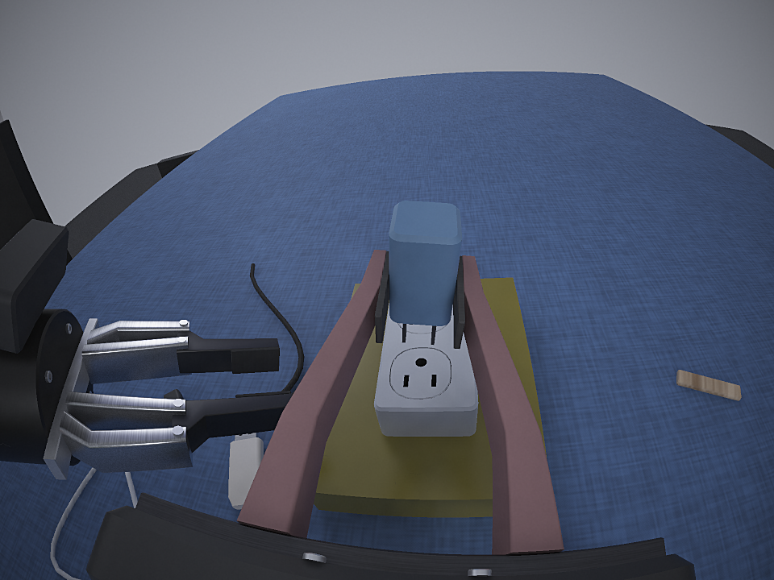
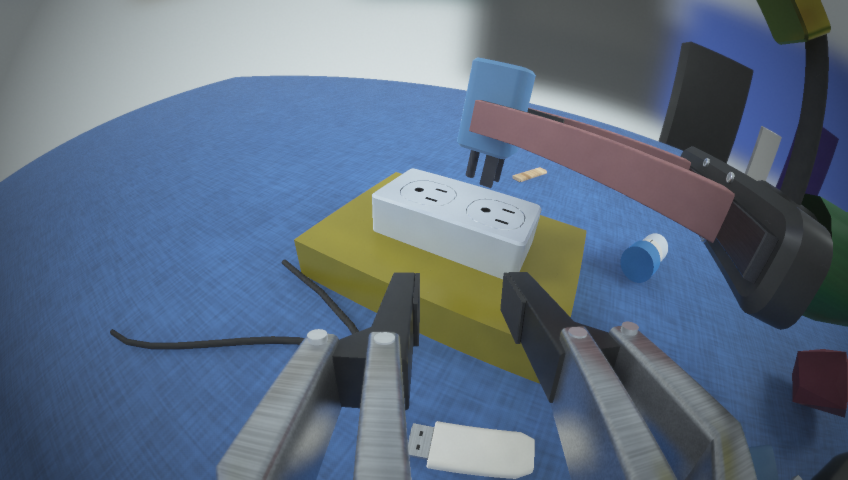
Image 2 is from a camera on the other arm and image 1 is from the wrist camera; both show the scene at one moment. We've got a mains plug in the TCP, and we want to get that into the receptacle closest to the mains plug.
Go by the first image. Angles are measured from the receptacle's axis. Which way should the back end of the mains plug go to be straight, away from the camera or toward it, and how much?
Away from the camera, 4 degrees.

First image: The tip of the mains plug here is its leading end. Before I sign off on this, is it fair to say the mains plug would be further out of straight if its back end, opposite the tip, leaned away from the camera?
No

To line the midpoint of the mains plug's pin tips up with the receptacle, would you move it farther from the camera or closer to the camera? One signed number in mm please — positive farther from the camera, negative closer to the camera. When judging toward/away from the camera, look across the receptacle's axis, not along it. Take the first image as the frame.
-11.3

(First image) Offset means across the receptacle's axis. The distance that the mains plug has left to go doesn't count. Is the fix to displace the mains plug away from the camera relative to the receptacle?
No

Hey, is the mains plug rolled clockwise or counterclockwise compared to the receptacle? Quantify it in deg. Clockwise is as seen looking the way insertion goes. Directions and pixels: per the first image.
Clockwise, 1°
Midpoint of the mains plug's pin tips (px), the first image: (419, 330)
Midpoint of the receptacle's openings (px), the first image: (420, 371)
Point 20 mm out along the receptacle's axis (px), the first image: (417, 342)
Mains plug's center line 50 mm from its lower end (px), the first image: (425, 240)
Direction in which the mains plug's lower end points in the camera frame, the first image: [0.01, 0.74, 0.67]
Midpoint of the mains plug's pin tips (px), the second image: (480, 180)
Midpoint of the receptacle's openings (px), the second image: (496, 213)
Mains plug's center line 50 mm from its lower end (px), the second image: (501, 83)
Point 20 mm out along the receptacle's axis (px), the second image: (502, 179)
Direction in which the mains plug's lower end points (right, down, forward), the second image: [-0.16, 0.85, 0.50]
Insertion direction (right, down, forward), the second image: [-0.05, 0.81, 0.58]
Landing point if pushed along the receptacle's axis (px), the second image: (476, 206)
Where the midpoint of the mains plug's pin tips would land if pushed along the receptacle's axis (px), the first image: (421, 353)

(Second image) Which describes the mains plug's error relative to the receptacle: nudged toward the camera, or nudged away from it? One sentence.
It's nudged away from the camera.

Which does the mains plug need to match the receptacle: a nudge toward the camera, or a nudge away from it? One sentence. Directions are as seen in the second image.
It needs a nudge toward the camera.
